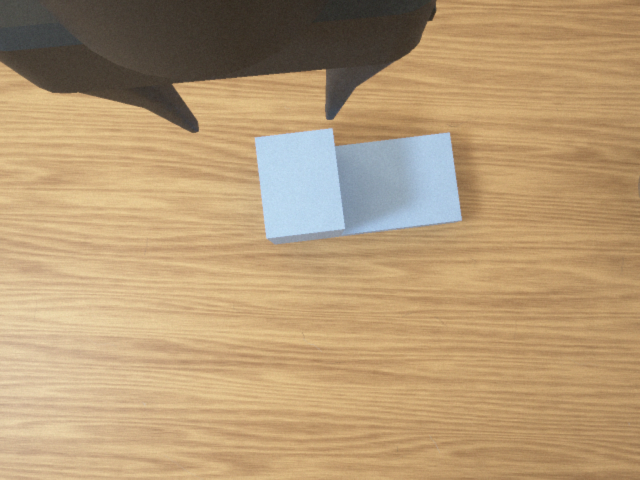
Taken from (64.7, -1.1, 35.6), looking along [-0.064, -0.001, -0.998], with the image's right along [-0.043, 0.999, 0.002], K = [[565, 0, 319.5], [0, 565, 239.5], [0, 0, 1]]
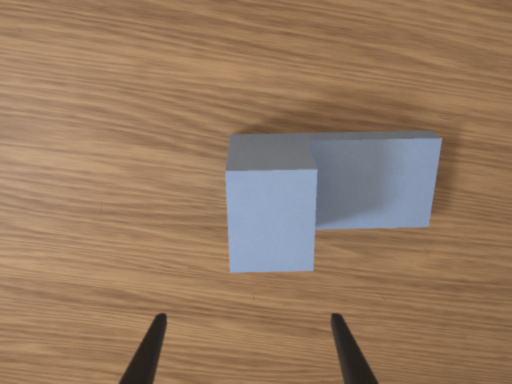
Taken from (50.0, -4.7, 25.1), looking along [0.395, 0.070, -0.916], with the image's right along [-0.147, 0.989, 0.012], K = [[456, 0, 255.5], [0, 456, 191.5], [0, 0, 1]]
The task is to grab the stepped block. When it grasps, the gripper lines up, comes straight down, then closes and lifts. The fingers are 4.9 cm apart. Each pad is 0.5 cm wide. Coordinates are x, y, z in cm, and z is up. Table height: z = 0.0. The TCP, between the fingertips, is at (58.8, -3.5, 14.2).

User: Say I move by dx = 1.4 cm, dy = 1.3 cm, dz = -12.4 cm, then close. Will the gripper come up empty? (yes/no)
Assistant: no

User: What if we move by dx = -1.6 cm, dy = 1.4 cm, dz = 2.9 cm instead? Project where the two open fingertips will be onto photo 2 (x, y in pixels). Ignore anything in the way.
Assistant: (213, 353) and (426, 352)

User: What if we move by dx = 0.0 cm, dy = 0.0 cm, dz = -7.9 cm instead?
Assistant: (195, 205) and (302, 206)

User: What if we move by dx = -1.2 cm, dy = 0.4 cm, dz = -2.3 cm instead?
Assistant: (191, 245) and (337, 246)
